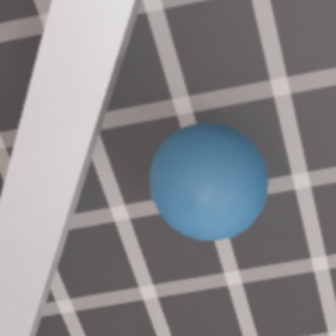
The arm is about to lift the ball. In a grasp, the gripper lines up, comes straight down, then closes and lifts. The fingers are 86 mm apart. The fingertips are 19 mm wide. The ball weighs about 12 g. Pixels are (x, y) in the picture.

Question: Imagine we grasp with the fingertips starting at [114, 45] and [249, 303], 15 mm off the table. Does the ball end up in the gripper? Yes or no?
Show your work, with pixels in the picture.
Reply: Way in: clear.
The fingers overlap it by 19 mm from their tips.
Width at the pads: 33 mm
Once gripped, the pads press on it head-on.
Weight: about 12 g
Center of mass: [210, 182], 7 mm horizontally from the middle of where it's gripped
The pads can hold that.
Answer: Yes
